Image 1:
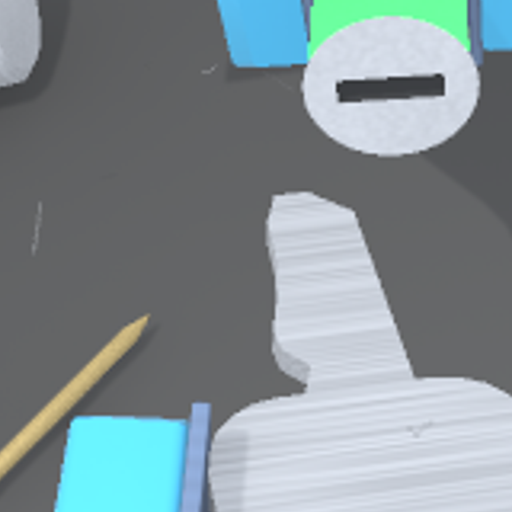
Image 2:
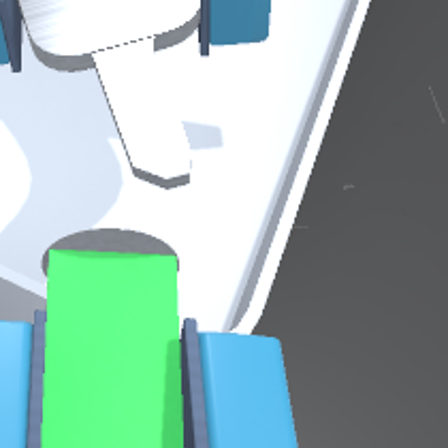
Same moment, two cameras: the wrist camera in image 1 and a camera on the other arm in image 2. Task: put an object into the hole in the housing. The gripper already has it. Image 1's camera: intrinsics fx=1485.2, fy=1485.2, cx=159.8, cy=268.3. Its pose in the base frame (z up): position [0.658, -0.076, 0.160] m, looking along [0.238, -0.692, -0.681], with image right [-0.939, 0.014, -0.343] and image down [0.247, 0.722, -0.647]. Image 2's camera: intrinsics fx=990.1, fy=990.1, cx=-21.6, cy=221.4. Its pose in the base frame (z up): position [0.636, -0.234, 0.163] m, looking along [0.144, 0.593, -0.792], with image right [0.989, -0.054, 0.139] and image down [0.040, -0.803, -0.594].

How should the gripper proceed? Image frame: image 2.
Swing the object's rear end 15° right, pivoting on its tip. Roll it 9° counterclockwise, as seen from its rear end. Move the object 7.8 mm left and 2.1 mm towards the camera. Then guide it straight in.
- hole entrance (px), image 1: x=390, y=88
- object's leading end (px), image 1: x=290, y=204
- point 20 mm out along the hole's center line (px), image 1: x=386, y=251
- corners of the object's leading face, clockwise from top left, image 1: x=274, y=195, x=306, y=191, x=305, y=212, x=273, y=216
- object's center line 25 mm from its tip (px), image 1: x=365, y=438
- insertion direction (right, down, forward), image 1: [0.12, -0.71, 0.70]
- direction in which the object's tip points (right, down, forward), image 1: [-0.15, -0.68, 0.72]
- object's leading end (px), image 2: x=178, y=181
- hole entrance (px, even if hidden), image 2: x=109, y=266
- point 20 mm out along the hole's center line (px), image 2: x=110, y=124
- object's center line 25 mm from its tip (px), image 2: x=119, y=32
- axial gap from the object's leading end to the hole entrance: 12.8 mm
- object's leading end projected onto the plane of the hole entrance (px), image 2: x=182, y=275
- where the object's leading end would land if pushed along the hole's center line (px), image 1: x=299, y=105
